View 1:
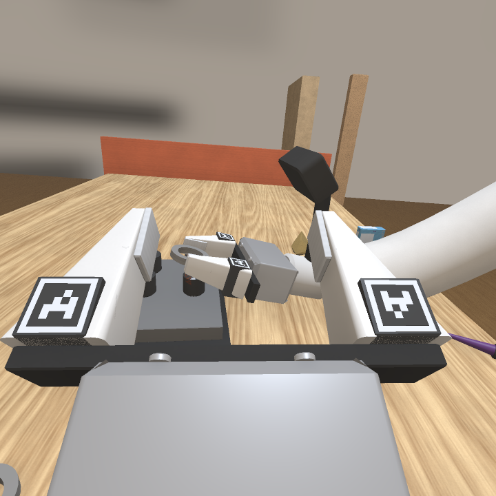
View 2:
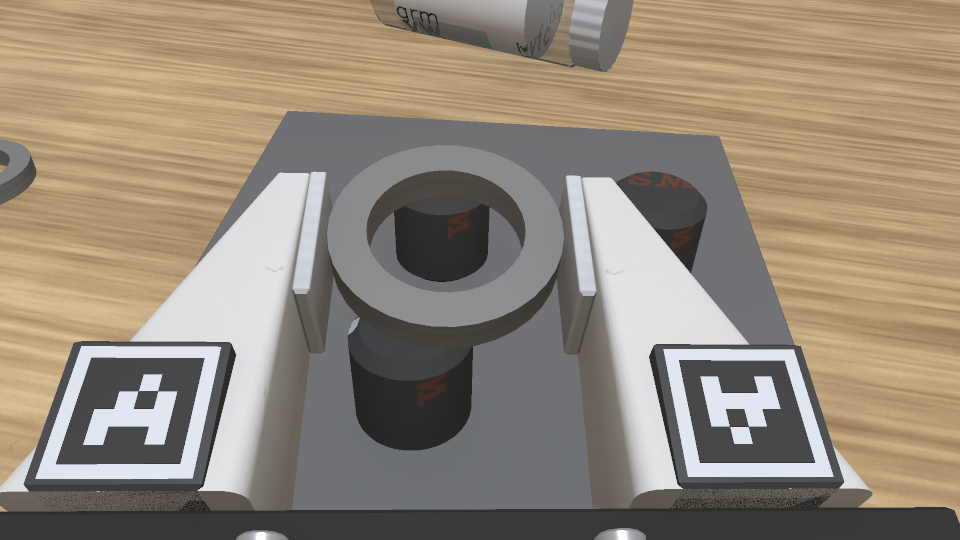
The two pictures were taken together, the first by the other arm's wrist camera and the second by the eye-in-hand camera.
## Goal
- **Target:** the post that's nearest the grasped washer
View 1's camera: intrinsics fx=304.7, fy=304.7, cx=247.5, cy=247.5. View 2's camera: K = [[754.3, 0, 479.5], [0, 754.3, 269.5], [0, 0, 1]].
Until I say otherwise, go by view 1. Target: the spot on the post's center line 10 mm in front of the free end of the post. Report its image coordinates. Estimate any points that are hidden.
(194, 262)
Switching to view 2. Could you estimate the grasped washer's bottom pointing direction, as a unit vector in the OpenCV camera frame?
[-0.04, 0.60, 0.80]
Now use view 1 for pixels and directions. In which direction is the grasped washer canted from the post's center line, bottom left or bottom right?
left
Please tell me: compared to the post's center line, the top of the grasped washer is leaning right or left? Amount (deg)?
right, 14°
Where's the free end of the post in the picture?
(194, 272)
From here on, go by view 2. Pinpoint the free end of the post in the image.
(410, 325)
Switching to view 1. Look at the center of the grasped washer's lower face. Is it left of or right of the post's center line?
left
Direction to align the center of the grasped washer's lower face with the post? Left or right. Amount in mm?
right, 4.4 mm
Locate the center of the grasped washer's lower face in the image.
(189, 258)
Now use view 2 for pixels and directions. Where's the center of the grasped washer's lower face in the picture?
(446, 252)
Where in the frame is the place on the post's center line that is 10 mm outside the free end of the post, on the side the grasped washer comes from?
(408, 276)
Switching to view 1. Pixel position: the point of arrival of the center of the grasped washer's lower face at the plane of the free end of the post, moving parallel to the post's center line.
(189, 269)
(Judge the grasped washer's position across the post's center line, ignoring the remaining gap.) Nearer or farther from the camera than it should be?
farther
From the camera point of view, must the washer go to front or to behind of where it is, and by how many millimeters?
To front, 5.3 mm
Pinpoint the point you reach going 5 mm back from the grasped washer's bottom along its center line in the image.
(190, 253)
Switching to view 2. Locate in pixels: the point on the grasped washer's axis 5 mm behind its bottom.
(446, 231)
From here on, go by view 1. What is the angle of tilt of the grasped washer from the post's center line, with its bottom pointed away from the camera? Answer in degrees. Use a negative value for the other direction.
-2
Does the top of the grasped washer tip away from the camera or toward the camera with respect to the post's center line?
away
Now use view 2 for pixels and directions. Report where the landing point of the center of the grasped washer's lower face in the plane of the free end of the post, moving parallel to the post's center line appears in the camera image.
(446, 308)
